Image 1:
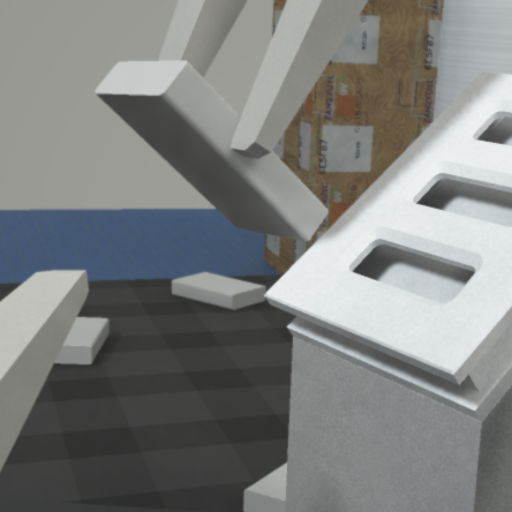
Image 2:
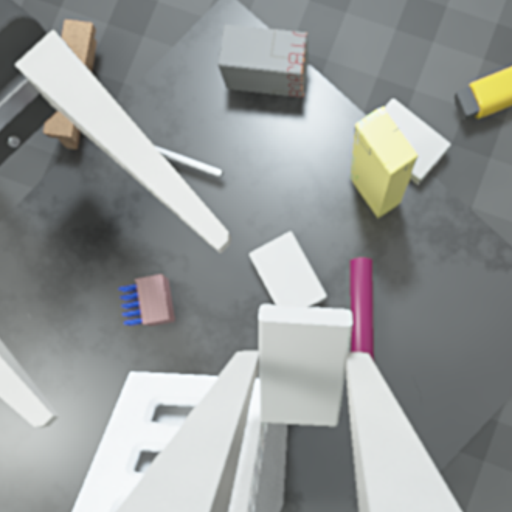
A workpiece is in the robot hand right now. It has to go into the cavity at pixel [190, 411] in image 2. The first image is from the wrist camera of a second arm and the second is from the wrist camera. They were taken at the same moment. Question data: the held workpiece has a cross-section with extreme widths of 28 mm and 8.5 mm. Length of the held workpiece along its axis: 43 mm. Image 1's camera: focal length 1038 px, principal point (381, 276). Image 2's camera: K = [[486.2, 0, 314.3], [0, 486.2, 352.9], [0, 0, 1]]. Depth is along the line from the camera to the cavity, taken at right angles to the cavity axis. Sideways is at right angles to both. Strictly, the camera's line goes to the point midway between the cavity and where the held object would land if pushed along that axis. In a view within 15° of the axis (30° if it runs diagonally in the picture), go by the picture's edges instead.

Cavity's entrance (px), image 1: (405, 263)
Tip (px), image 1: (280, 218)
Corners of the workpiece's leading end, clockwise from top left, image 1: (255, 197), (331, 209), (308, 242), (233, 227)
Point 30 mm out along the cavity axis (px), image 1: (332, 139)
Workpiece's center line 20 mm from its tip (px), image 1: (219, 157)
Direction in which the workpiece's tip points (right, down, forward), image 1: [0.56, 0.58, 0.59]
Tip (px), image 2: (298, 415)
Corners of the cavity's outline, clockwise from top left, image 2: (154, 399), (232, 403), (227, 424), (147, 420)
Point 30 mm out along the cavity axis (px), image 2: (173, 356)
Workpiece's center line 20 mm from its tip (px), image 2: (301, 373)
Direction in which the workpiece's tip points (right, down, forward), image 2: [-0.07, 0.78, 0.62]
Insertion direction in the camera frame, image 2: [-0.01, 0.67, 0.74]
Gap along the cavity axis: 1.6 mm
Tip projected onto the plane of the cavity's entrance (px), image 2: (298, 417)
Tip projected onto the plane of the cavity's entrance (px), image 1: (283, 224)

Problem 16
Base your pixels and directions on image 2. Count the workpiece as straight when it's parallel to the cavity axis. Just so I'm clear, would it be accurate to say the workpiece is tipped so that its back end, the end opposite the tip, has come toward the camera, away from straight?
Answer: No

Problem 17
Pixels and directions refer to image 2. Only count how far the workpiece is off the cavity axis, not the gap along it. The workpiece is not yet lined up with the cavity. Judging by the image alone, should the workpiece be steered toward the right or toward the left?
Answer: Toward the left

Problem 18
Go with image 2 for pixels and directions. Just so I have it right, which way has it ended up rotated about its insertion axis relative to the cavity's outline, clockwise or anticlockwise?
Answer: Anticlockwise

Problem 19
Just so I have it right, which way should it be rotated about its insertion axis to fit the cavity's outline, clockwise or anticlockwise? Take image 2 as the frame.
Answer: Clockwise

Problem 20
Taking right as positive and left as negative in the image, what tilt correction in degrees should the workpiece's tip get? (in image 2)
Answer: 5.6°

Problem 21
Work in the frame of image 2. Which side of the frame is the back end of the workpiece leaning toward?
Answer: Right

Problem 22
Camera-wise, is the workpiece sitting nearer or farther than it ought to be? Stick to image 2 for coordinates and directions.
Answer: nearer

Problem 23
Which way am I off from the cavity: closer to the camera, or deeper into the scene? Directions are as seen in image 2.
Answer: Closer to the camera.

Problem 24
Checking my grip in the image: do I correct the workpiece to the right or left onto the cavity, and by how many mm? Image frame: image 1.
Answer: Right, 16.3 mm
